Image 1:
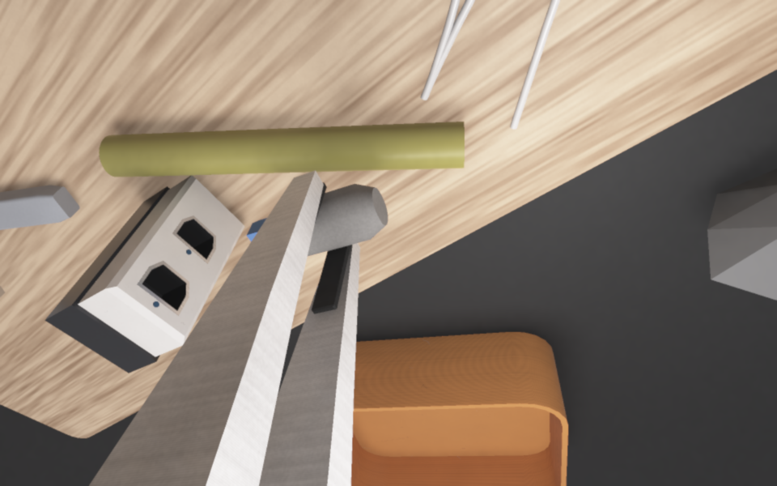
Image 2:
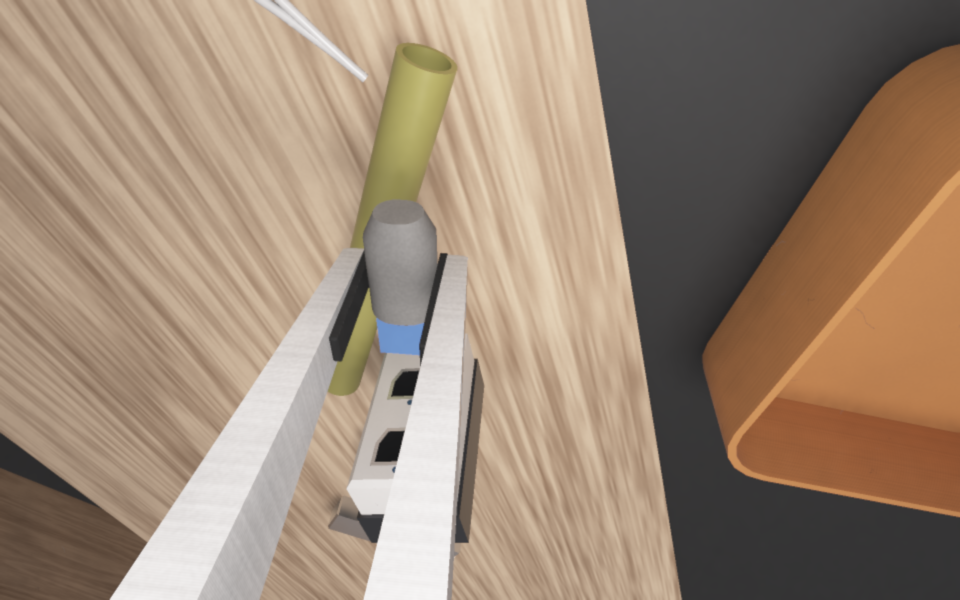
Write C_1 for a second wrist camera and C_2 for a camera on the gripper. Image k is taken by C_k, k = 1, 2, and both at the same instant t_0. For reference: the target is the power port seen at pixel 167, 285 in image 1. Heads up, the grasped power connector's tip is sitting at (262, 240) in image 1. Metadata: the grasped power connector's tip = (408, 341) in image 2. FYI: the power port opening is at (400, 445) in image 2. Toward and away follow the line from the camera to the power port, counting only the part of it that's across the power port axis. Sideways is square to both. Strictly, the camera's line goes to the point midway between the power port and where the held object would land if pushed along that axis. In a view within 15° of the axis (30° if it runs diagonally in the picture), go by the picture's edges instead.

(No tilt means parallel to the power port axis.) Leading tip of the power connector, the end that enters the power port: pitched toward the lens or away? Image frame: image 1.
Toward the lens
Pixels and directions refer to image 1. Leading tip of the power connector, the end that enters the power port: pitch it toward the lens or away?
Away
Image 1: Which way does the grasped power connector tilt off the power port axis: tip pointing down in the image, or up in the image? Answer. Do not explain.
up
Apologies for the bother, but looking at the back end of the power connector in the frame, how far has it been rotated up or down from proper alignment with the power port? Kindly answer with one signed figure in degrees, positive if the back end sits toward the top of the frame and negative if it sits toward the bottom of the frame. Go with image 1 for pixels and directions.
-9°
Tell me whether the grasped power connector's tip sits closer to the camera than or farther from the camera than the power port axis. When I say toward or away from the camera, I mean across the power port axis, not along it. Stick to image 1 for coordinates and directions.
farther
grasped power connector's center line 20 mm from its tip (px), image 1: (314, 225)
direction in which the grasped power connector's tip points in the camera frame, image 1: [-0.92, 0.24, 0.31]
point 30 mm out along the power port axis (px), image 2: (372, 380)
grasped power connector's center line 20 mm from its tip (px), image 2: (404, 286)
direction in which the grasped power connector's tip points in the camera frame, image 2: [-0.02, 0.76, 0.65]
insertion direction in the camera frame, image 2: [0.17, 0.75, 0.64]
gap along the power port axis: 30.4 mm
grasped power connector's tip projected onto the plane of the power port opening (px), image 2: (432, 409)
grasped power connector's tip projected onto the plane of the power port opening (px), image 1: (201, 271)
